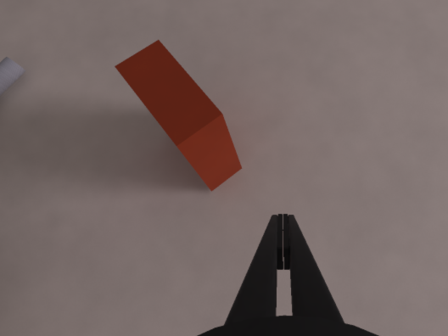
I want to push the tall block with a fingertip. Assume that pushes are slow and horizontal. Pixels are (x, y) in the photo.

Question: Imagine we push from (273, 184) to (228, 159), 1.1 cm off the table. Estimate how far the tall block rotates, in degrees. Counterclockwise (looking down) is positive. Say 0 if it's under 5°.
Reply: 0
